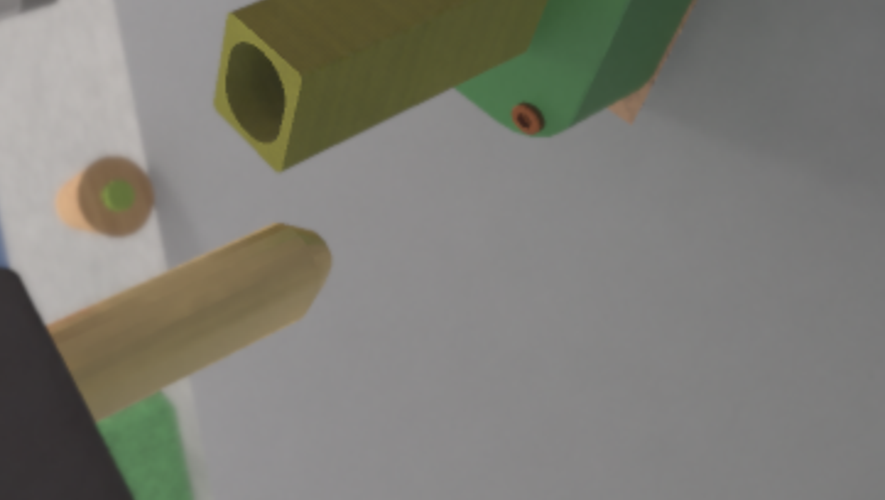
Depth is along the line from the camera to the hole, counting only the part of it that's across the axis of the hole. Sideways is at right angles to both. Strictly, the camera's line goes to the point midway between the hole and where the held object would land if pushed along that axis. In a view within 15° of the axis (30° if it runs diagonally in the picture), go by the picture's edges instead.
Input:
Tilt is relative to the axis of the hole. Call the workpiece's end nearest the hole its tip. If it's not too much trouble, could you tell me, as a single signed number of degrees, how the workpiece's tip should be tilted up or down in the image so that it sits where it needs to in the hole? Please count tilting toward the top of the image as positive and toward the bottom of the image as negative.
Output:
+2.7°
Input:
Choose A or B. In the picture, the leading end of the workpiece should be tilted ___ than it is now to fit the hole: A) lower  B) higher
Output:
B
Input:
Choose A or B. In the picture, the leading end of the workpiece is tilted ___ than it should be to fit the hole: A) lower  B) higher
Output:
A
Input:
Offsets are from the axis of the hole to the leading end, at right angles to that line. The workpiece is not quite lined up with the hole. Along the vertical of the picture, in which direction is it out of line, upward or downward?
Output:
Downward
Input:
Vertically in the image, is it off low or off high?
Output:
Low
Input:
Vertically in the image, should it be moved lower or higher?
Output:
Higher
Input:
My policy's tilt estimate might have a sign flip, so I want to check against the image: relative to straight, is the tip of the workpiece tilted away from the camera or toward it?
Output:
The tip is tilted away from the camera.
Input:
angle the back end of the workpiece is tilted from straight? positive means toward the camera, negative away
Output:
+4.8°
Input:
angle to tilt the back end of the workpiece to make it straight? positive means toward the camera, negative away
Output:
-4.8°
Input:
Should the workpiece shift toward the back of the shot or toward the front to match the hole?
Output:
Toward the back
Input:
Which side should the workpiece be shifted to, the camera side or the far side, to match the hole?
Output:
The far side, 11 mm.
